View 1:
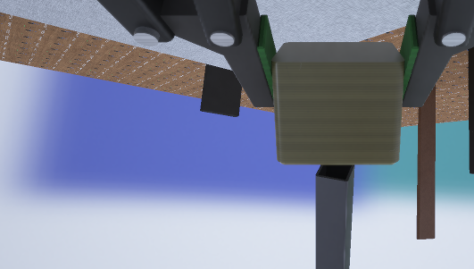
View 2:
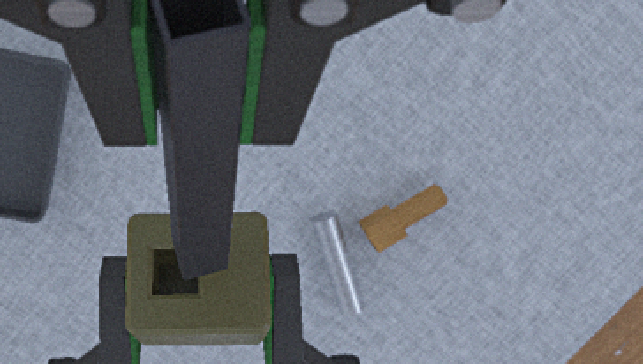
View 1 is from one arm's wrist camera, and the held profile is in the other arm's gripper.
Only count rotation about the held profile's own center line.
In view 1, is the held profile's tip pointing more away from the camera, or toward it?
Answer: toward
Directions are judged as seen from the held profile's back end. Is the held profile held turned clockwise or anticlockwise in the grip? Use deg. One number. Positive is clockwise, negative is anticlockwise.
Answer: -15
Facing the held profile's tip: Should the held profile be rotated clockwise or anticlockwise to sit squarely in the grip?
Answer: anticlockwise
